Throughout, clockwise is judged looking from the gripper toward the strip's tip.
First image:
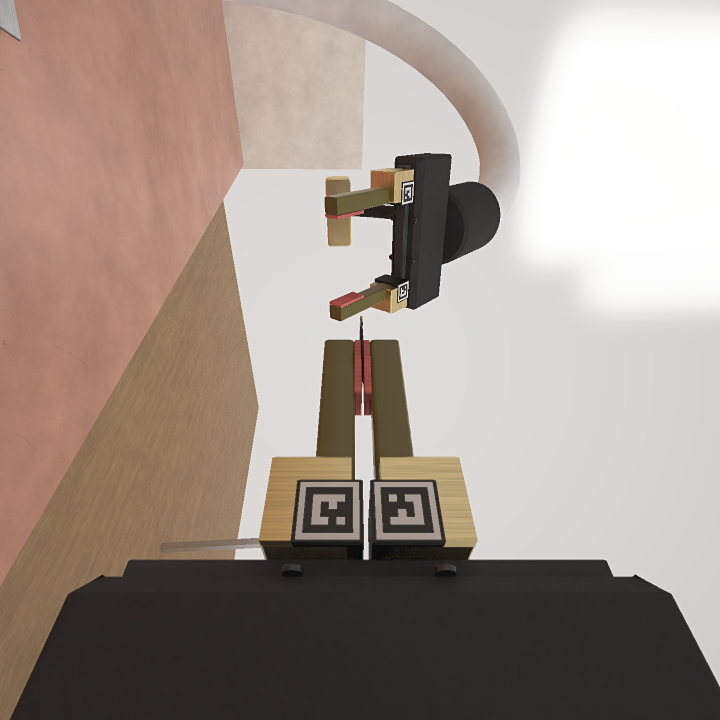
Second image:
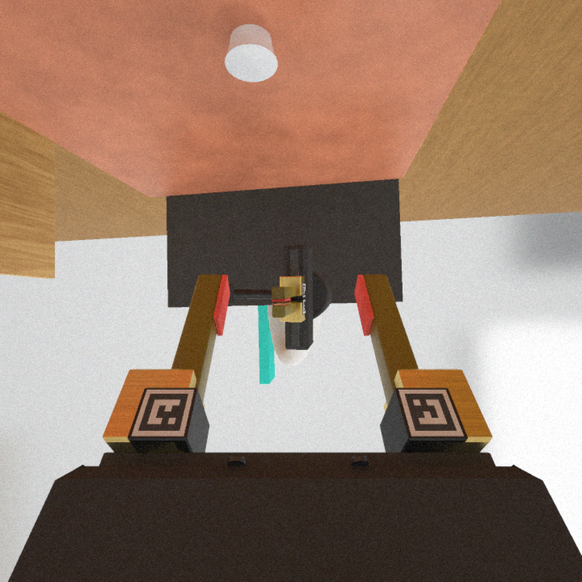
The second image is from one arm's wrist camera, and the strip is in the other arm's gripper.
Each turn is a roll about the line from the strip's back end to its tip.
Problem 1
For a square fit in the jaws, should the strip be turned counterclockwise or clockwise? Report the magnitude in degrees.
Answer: Counterclockwise, 1°
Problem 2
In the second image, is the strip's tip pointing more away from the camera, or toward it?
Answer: Toward
